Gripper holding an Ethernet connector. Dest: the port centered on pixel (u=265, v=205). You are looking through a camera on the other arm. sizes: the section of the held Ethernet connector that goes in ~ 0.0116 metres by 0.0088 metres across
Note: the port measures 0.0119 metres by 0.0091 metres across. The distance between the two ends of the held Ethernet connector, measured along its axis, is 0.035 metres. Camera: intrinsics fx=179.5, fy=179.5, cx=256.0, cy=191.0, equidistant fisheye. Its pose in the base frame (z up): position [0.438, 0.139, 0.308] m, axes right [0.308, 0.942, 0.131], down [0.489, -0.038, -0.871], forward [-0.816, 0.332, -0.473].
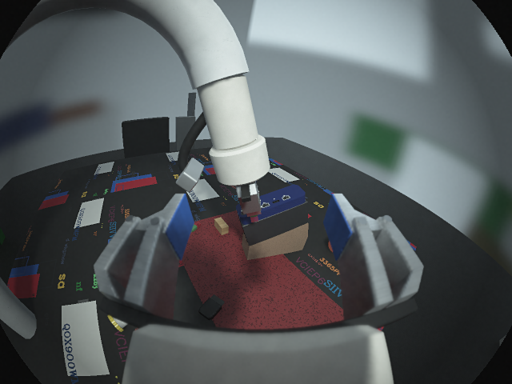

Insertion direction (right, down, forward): [0.18, 0.81, 0.56]
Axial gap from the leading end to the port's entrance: 3.3 mm
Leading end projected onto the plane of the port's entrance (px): (255,221)
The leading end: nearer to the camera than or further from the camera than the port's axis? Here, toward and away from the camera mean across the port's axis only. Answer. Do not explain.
Nearer
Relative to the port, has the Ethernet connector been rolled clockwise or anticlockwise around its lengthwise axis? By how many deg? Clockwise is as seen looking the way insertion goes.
Unclear from this view: probably between 48° clockwise and 10° anticlockwise. A closer look or another angle would help.
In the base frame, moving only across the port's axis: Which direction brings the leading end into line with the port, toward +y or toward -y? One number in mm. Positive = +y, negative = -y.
28.4
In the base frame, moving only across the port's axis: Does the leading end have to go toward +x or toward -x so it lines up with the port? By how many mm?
Hard to tell from this view: probably between 35.0 mm -x and 23.0 mm -x. A closer look or another angle would help.
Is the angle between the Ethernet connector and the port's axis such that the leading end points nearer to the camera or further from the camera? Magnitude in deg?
Unclear from this view: probably between 31° nearer and 16° further. I'd look again from closer, or from another side.
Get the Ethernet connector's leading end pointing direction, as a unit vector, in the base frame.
[-0.13, 0.29, -0.95]
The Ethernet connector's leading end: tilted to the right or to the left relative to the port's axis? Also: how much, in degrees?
Hard to tell from this view: somewhere between 34° left and 2° right. A closer look or another angle would help.
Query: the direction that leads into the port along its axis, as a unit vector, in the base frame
[0.00, 0.33, -0.95]
